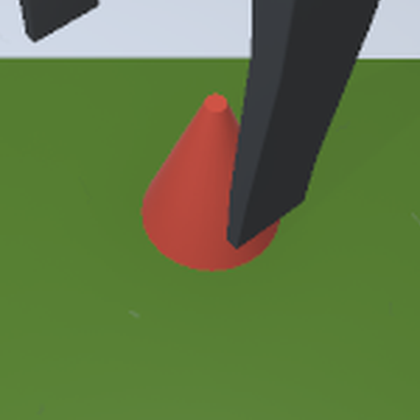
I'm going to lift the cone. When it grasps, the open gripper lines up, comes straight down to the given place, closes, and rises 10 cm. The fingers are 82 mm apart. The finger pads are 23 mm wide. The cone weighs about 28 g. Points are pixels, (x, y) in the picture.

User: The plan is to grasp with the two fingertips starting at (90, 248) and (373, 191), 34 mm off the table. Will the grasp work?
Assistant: No
